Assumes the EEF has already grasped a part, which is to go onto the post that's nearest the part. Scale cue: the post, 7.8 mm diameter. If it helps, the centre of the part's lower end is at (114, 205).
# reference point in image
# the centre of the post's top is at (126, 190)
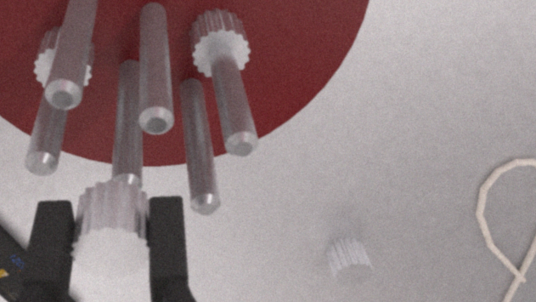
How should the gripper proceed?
Move the part 3 mm to the right and 1 mm away from the viewer. Then push it straight on.
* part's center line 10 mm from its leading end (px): (112, 240)
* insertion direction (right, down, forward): [-0.03, -0.59, 0.80]
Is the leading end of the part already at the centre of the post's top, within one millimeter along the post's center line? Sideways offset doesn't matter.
no
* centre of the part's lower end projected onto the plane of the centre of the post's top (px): (115, 186)
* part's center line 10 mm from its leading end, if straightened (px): (112, 240)
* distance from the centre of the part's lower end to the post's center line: 3 mm
